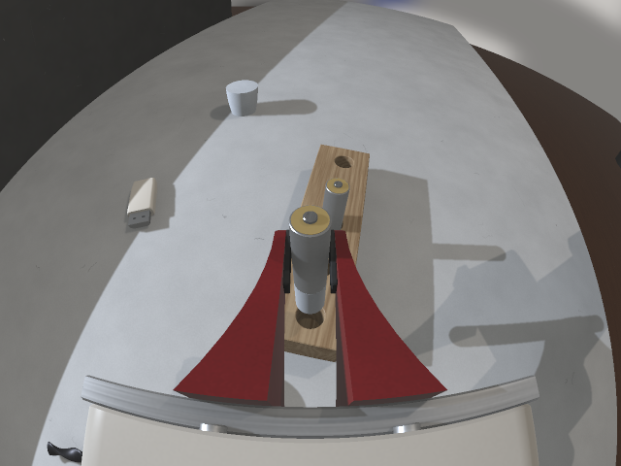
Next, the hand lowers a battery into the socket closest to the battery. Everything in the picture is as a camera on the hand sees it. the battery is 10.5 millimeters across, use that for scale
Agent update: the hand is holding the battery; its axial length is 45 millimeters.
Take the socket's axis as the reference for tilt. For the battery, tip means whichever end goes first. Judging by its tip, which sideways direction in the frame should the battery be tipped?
Left
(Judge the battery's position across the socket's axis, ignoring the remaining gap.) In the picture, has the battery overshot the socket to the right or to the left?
It has overshot to the left.
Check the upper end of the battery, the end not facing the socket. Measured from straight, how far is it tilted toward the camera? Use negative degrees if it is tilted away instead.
-2°
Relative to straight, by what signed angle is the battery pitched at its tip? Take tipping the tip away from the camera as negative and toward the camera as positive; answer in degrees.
+2°
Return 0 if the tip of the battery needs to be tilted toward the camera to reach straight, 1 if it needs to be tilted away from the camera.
1
